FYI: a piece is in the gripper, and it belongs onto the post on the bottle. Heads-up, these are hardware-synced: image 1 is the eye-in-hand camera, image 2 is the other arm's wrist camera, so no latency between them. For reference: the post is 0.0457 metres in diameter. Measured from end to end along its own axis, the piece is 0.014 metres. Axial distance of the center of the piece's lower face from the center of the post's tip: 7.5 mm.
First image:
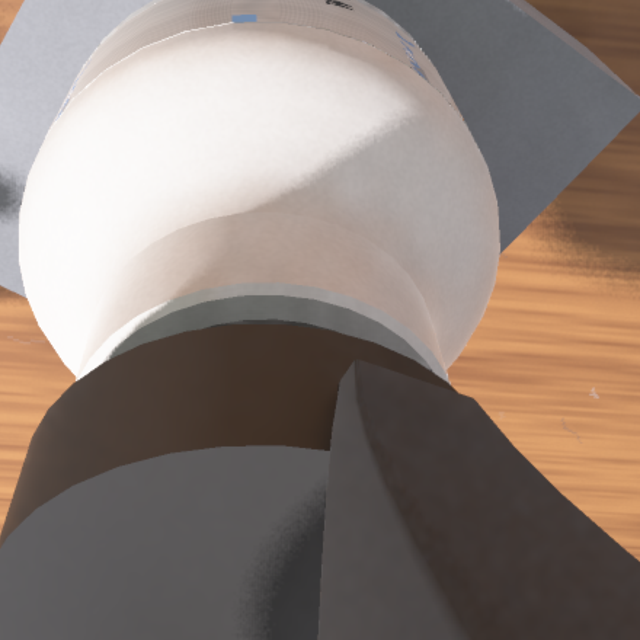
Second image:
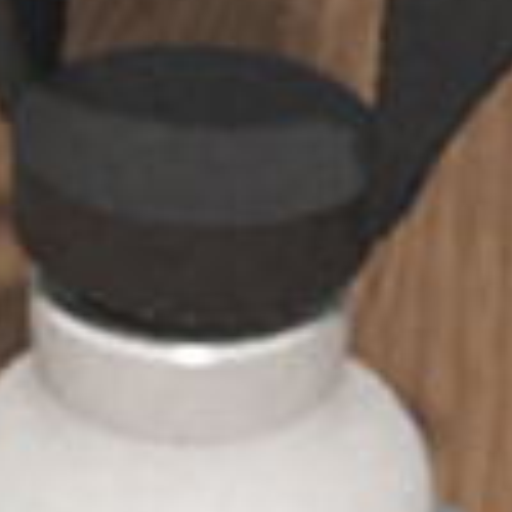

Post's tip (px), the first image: (263,446)
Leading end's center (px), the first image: (262,501)
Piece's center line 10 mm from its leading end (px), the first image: (261,587)
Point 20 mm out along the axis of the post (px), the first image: (265,606)
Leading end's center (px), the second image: (193,217)
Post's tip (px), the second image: (190,262)
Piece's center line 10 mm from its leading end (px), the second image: (197,154)
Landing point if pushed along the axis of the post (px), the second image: (193,263)
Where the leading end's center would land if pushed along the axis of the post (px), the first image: (261,448)

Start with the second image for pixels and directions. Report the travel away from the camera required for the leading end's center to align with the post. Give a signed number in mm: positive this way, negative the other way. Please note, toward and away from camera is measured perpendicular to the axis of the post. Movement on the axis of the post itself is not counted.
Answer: 0.2

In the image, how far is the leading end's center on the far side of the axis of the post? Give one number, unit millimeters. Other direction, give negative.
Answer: -0.2

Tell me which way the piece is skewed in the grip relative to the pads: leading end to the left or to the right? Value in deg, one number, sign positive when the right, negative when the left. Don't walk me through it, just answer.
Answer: 0.0

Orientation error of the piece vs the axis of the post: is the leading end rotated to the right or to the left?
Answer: Left

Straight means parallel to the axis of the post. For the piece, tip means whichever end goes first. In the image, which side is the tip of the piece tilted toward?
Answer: Left

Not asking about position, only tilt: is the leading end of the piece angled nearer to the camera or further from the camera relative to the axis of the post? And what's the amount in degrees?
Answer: Further, 1.3°
